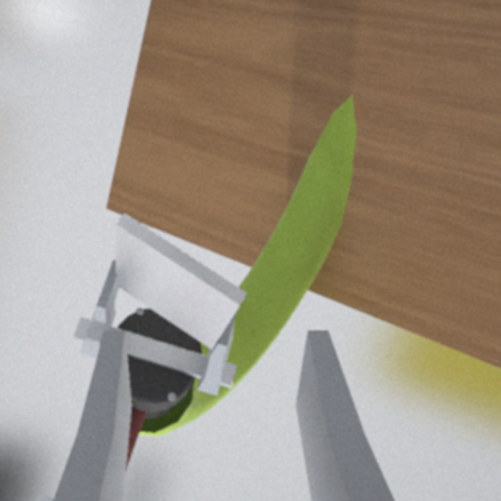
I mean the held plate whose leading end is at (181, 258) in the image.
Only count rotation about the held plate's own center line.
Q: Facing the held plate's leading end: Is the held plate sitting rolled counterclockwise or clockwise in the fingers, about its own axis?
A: clockwise
